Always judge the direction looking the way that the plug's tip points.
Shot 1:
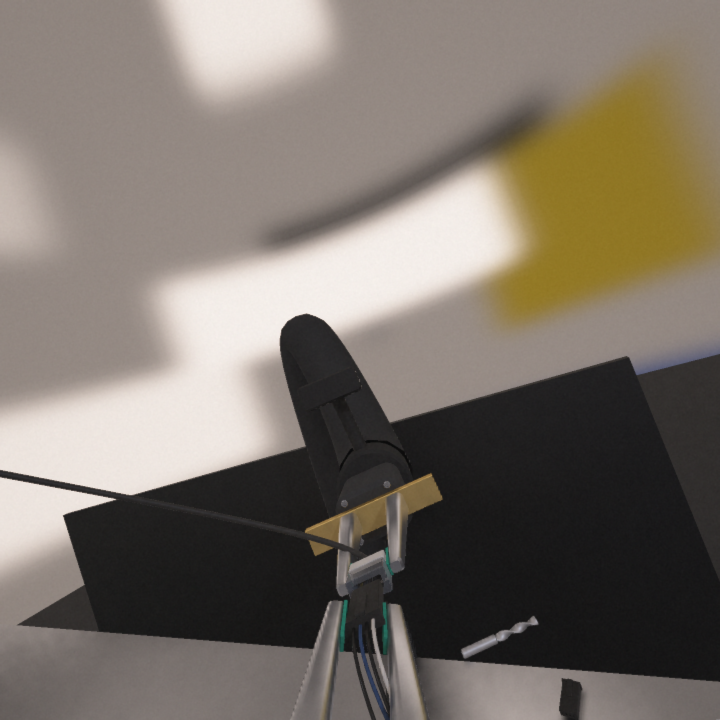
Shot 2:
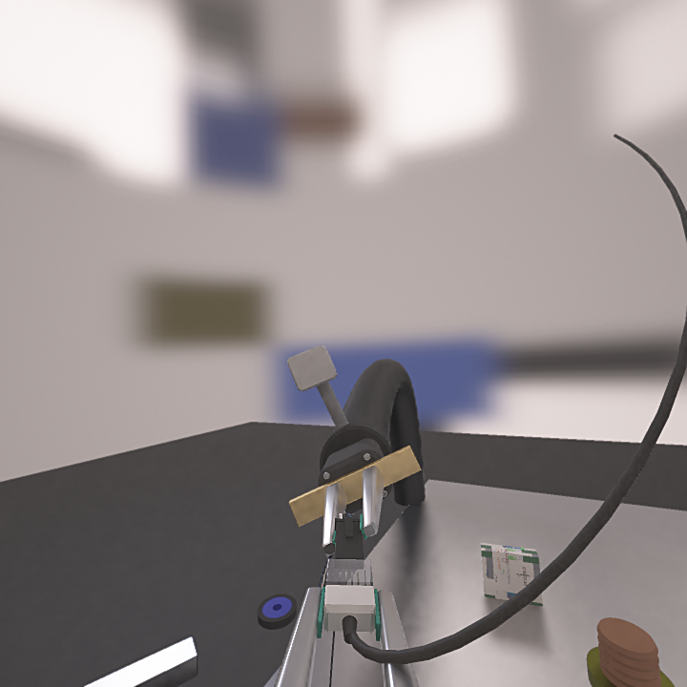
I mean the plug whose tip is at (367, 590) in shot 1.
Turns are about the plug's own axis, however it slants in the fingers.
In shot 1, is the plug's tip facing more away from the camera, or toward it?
Away

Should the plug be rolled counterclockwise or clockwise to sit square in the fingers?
Clockwise
